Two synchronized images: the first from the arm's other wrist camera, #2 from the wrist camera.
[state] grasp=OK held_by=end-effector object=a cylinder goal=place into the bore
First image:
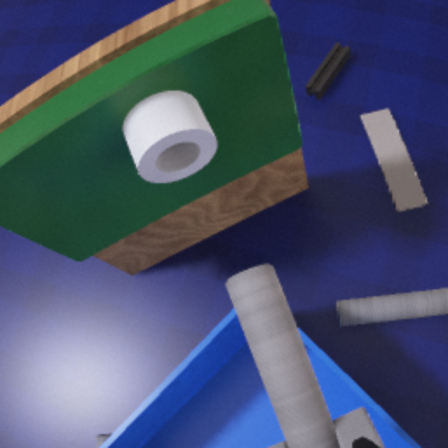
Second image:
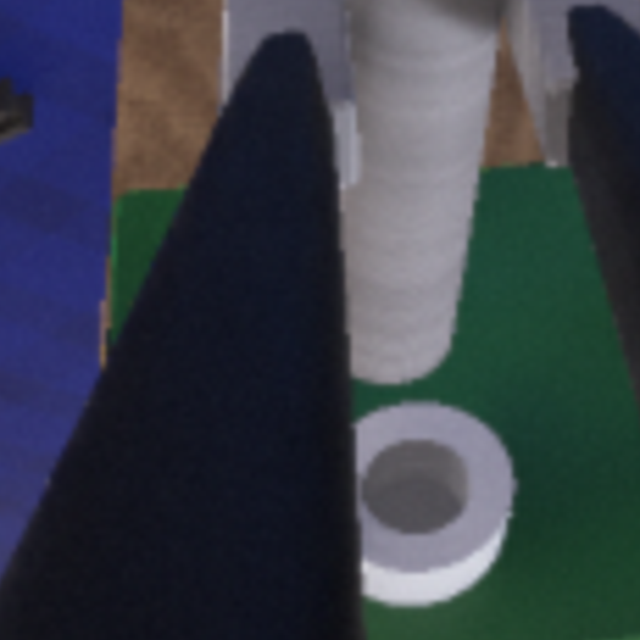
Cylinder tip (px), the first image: (248, 272)
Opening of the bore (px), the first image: (178, 157)
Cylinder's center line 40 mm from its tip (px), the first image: (305, 420)
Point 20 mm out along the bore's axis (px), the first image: (204, 216)
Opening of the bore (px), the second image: (416, 486)
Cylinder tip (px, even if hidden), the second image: (387, 337)
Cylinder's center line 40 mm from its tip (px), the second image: (417, 65)
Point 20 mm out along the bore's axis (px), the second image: (422, 426)
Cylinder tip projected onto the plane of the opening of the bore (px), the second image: (382, 466)
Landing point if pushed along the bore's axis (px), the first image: (194, 155)
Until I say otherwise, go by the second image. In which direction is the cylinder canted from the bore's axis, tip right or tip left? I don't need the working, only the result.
Left
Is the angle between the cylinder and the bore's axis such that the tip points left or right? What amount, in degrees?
Left, 3 degrees
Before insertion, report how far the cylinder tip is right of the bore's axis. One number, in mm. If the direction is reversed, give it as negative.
-4
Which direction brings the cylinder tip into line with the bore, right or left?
Right
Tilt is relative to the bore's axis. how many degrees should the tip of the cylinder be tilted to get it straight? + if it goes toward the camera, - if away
-9°
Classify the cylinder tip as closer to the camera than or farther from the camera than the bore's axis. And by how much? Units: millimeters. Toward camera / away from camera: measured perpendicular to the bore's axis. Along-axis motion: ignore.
Farther, 3 mm
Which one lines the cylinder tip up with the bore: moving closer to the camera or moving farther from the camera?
Closer
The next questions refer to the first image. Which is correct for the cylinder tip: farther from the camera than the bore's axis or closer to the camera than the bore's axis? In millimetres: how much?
Farther, 3 mm
